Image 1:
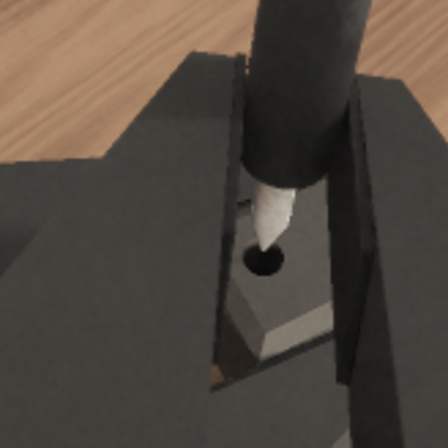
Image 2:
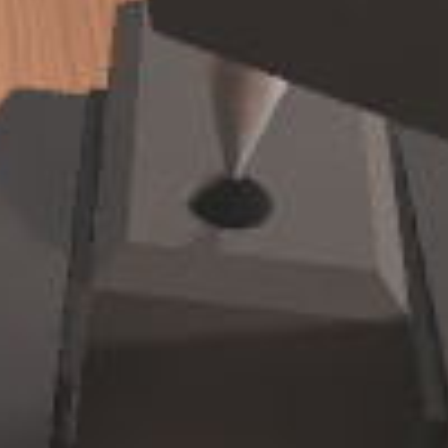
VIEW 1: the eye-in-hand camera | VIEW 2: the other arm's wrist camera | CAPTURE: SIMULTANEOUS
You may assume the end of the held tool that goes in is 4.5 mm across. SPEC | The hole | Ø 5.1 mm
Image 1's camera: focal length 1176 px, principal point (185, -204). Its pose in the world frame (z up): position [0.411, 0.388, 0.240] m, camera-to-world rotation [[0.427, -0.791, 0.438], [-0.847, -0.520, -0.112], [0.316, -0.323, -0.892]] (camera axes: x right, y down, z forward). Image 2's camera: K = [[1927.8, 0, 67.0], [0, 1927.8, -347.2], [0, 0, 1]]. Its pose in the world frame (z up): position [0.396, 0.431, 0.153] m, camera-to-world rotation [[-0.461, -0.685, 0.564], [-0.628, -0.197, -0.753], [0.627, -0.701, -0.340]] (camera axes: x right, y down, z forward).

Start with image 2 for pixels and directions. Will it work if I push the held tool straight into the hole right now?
Yes. It's lined up and straight, so slide it straight in.
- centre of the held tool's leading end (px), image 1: (263, 248)
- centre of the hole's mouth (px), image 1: (262, 256)
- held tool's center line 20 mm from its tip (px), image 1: (283, 148)
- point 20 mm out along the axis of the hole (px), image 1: (281, 158)
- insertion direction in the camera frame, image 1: [-0.06, 0.78, 0.62]
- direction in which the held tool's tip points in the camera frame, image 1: [-0.07, 0.78, 0.62]
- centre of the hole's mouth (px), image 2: (228, 200)
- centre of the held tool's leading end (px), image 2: (232, 175)
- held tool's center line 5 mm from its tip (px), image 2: (242, 102)
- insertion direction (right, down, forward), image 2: [-0.08, 0.92, 0.39]
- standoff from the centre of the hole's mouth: 1.9 mm
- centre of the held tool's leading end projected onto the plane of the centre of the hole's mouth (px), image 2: (228, 202)
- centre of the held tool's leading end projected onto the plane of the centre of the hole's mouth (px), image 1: (261, 257)
